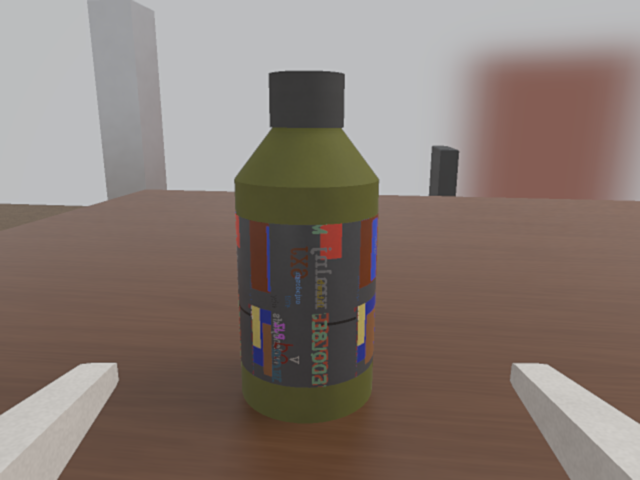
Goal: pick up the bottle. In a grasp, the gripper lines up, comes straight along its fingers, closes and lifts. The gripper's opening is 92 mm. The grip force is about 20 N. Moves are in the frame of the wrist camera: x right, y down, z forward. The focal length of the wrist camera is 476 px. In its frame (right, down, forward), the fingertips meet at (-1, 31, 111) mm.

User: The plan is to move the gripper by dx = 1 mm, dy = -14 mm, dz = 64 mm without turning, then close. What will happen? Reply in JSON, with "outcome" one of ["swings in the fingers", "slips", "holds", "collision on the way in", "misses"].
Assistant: {"outcome": "slips"}

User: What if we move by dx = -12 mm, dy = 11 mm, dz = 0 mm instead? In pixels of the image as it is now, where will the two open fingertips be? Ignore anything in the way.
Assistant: (65, 420) and (459, 420)
